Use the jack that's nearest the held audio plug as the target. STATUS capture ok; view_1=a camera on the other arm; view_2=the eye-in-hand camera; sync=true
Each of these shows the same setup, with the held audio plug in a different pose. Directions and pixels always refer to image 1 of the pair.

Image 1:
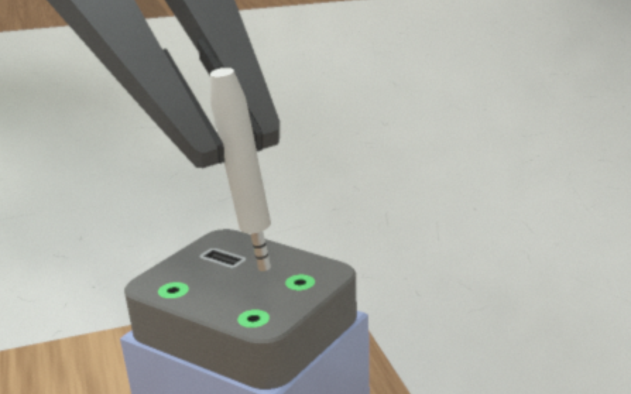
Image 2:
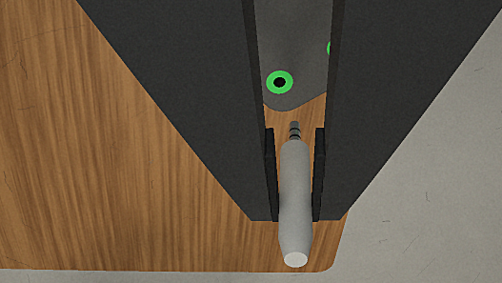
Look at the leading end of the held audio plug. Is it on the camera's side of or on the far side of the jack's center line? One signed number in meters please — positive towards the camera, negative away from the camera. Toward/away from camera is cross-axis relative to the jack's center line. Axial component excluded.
0.0037

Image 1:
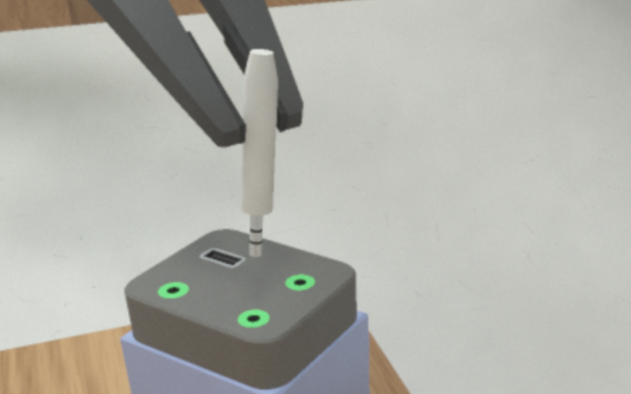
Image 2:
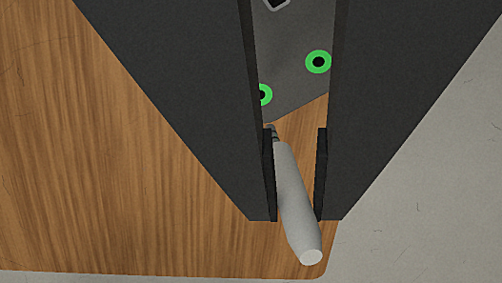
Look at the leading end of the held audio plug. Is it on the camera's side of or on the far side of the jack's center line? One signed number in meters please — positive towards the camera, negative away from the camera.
-0.0007

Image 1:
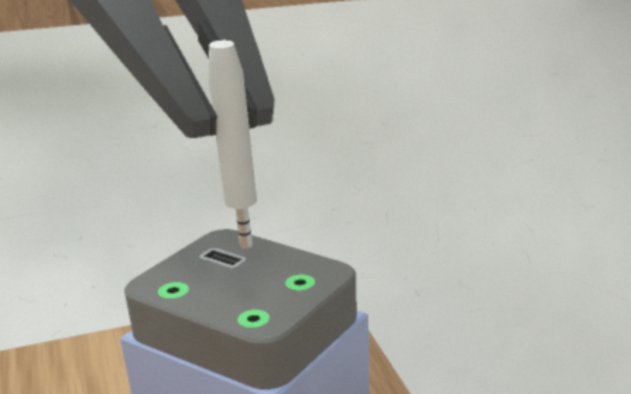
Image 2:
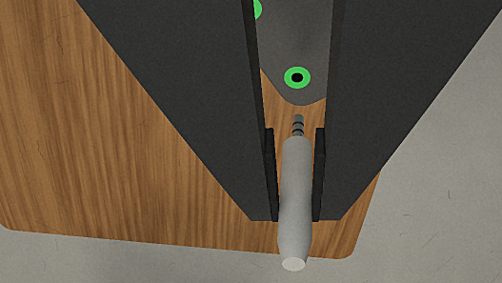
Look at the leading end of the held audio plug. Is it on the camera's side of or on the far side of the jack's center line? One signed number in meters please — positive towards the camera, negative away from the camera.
-0.0003

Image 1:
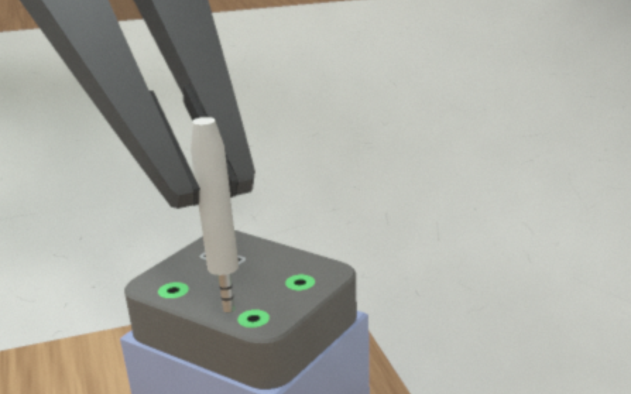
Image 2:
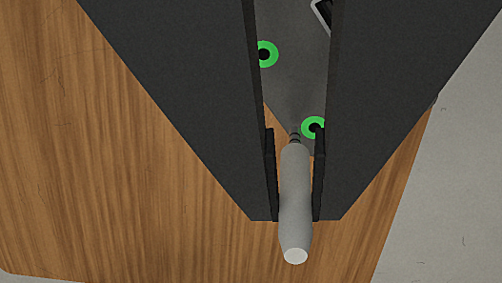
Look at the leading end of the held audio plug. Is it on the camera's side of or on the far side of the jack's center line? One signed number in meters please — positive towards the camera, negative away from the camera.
0.0004

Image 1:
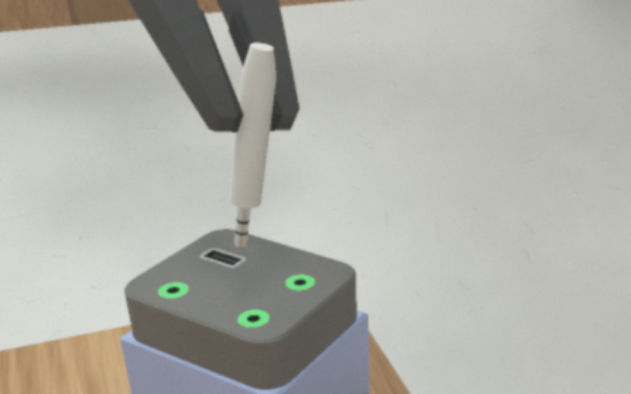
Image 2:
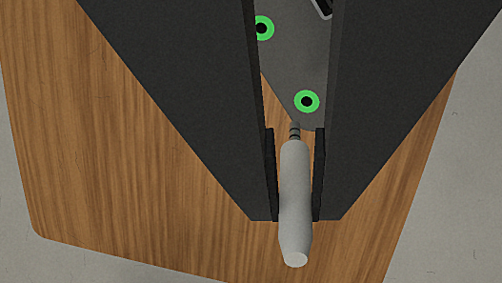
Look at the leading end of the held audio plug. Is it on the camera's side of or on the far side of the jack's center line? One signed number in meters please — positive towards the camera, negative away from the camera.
-0.0029
